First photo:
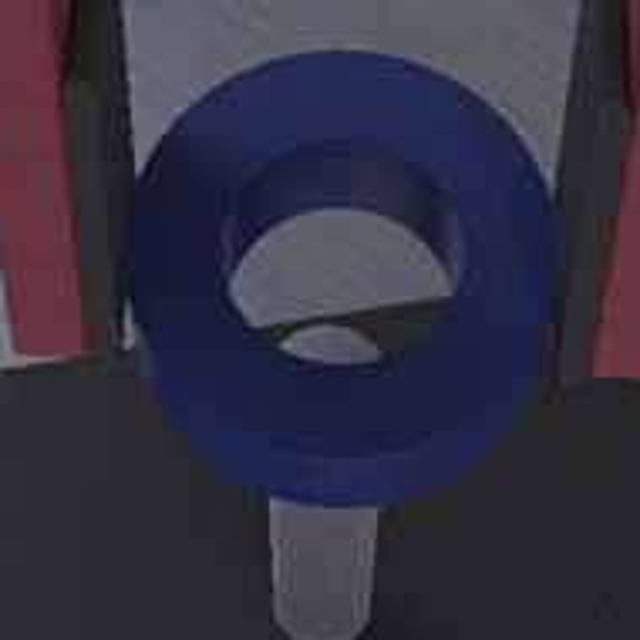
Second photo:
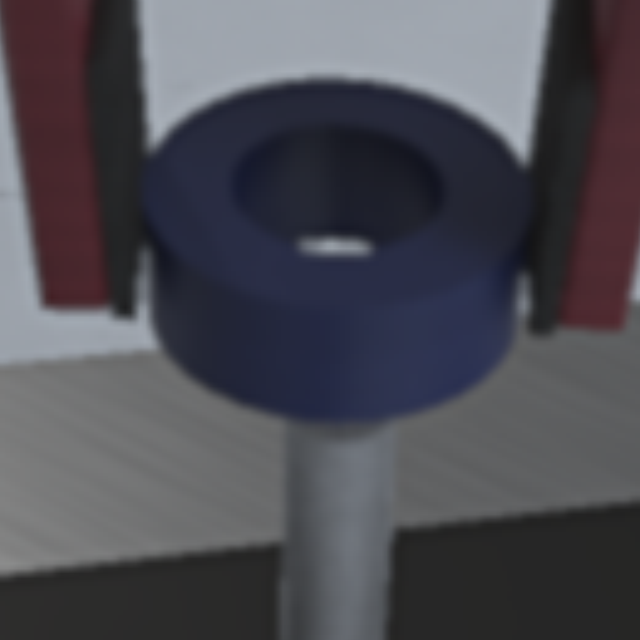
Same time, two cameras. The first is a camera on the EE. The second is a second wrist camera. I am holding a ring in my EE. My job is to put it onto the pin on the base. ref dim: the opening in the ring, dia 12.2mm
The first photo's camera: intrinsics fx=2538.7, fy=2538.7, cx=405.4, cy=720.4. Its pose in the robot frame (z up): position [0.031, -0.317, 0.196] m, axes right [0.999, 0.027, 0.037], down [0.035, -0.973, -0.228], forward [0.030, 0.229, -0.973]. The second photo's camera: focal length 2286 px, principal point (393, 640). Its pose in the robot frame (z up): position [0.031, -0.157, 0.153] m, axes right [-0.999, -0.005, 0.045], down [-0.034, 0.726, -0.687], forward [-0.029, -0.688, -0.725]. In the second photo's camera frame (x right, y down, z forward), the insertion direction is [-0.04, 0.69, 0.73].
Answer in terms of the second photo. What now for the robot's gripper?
It's lined up and straight, so slide it straight on.

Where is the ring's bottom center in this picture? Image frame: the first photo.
(340, 314)

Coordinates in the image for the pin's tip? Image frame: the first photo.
(326, 383)

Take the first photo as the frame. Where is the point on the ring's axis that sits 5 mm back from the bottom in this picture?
(341, 277)

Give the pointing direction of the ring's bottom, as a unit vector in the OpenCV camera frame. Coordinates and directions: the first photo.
[-0.04, 0.23, 0.97]

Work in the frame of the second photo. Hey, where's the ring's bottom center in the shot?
(334, 304)

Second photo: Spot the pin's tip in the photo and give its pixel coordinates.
(341, 403)

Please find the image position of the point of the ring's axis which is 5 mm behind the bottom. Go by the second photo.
(336, 235)

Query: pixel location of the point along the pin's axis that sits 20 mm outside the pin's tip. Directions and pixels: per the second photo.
(351, 130)

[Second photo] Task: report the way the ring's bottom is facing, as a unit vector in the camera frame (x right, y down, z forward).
[-0.05, 0.69, 0.72]

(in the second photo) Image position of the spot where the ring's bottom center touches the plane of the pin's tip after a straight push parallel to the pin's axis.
(330, 412)

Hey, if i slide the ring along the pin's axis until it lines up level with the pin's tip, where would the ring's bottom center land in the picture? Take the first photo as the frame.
(338, 370)

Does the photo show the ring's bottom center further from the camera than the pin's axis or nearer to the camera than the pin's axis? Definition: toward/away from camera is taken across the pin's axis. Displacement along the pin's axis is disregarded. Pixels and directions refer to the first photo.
further

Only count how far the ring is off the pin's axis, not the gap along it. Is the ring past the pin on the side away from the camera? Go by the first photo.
Yes
